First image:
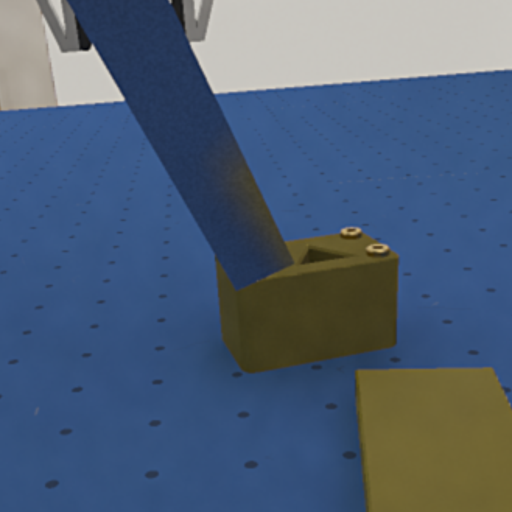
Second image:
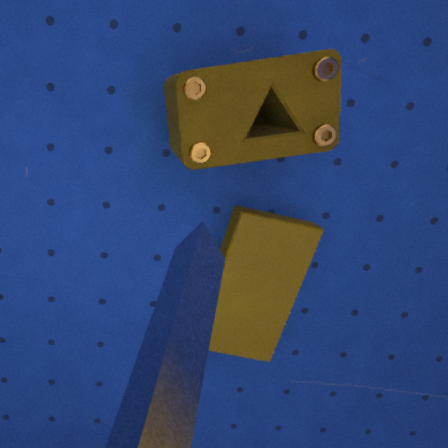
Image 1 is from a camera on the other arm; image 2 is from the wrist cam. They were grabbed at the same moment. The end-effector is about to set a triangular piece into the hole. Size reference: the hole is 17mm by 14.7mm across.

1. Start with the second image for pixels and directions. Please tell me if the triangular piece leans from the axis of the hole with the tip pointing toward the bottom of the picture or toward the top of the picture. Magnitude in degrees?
20° up
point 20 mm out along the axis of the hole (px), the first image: (319, 187)
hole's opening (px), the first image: (320, 254)

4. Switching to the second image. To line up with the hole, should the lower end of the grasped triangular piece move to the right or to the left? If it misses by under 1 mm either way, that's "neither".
right

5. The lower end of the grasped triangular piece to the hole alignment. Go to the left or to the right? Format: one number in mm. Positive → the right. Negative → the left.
22
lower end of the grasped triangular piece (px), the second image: (200, 242)

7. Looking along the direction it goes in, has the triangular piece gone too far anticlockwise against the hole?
No

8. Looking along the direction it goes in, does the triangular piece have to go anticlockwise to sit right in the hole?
Yes

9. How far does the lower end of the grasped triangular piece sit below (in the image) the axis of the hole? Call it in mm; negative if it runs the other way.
36
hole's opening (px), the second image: (273, 119)
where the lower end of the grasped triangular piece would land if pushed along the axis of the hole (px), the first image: (263, 307)
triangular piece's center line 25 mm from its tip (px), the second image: (181, 312)
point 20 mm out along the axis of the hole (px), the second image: (308, 125)
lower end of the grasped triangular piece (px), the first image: (261, 266)
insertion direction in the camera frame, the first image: [0.07, 0.89, 0.44]
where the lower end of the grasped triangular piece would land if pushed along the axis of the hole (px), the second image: (193, 228)
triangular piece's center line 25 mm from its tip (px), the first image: (220, 187)
